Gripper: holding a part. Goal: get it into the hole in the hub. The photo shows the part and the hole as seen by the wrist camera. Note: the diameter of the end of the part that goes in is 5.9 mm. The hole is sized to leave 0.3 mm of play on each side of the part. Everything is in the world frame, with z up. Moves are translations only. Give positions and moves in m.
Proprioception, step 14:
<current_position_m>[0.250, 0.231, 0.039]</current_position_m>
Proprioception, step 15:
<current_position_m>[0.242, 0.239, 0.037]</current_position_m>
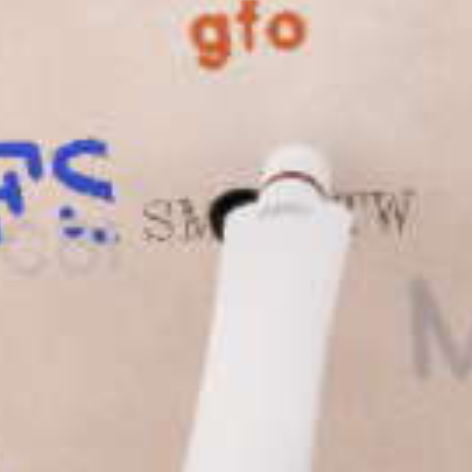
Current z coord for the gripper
0.037
